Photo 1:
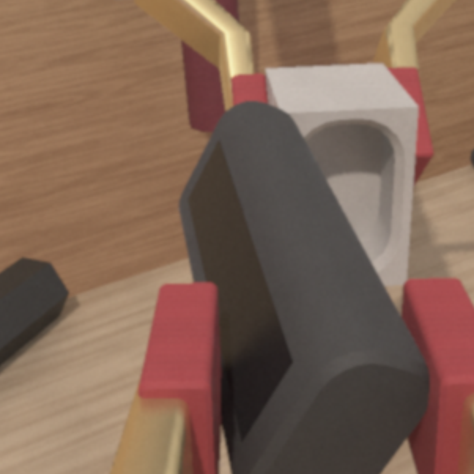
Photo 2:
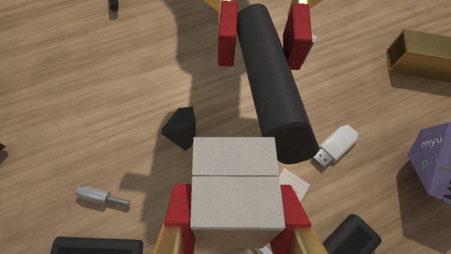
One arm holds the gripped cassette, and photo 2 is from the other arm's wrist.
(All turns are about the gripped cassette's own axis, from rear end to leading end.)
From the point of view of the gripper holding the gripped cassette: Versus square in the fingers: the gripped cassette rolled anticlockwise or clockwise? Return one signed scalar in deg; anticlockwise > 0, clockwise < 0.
-28
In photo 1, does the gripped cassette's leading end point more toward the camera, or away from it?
away
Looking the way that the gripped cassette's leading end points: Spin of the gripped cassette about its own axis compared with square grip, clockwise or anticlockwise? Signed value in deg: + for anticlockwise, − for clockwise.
-28
